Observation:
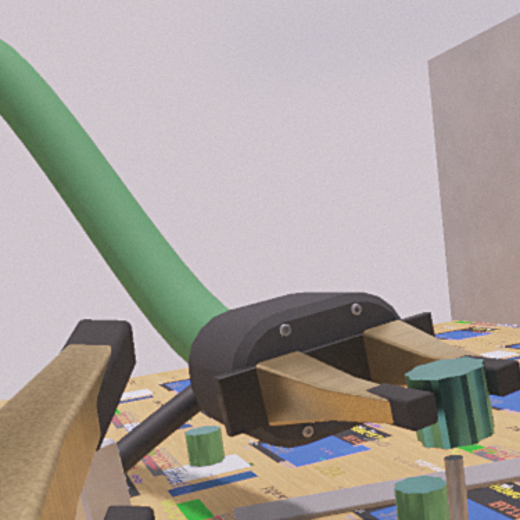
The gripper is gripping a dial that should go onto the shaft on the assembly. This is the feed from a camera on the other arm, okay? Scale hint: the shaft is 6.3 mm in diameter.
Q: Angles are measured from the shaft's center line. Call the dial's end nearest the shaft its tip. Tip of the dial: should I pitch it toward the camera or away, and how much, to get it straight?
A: Toward, 3°

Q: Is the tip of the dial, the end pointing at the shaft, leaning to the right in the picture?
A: Yes

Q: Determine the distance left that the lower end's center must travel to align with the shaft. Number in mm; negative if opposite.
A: 1.7
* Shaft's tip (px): [453, 457]
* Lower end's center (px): [456, 435]
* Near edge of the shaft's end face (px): [453, 460]
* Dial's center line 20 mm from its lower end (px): [446, 377]
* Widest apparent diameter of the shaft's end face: 19 px
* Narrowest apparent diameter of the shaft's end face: 6 px
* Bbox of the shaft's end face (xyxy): [443, 454, 463, 460]
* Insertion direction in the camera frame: [0.12, 0.98, 0.16]
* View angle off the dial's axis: 71°
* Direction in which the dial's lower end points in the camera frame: [0.20, 0.96, 0.21]
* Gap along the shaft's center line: 6.7 mm
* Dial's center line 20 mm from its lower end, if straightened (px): [451, 376]
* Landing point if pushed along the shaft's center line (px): [458, 455]
